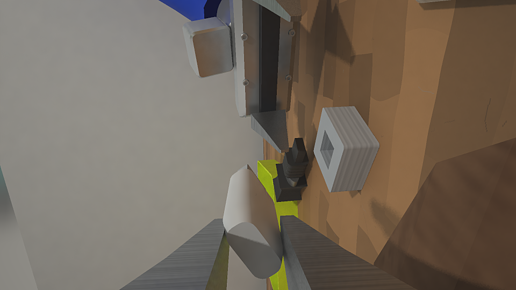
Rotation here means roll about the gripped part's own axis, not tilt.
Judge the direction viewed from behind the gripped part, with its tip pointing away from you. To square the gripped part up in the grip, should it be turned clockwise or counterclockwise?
clockwise

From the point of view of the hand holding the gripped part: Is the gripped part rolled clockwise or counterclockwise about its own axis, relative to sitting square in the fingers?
counterclockwise
